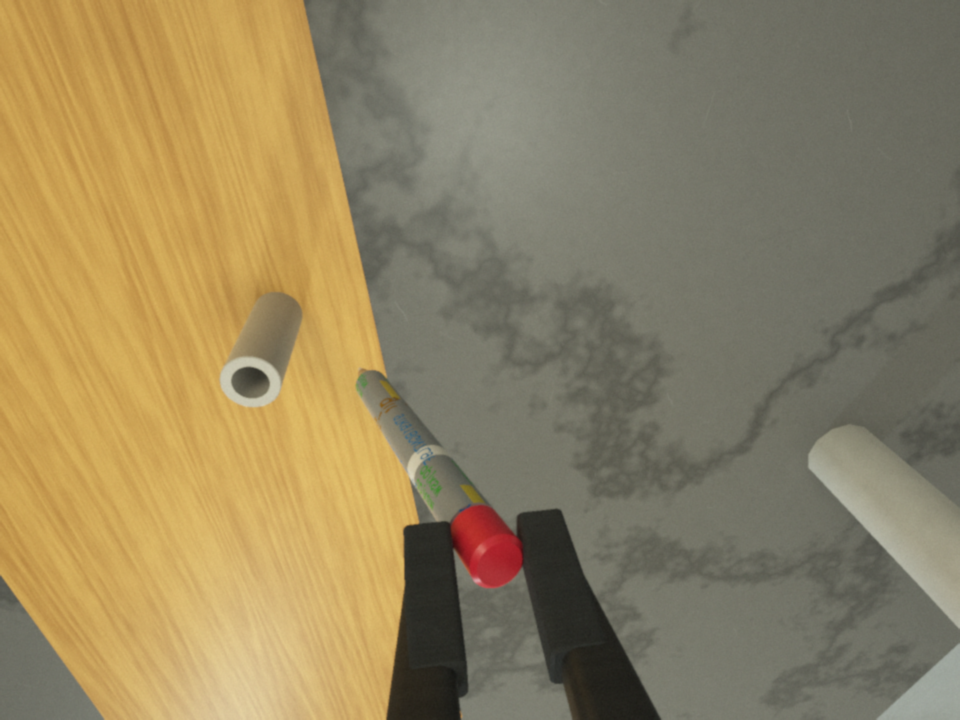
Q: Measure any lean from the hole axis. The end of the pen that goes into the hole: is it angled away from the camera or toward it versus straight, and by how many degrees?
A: Away from the camera, 16.4°

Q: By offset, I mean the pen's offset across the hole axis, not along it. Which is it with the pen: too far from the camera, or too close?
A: Too close to the camera, 18.8 mm.

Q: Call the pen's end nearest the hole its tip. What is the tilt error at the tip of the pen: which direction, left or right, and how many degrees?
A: Left, 9.6°

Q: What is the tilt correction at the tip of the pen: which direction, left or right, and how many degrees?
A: Right, 9.6°

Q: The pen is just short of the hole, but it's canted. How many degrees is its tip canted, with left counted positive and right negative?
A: +9.6°

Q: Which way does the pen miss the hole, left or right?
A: right

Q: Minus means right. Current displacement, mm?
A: -36.3 mm
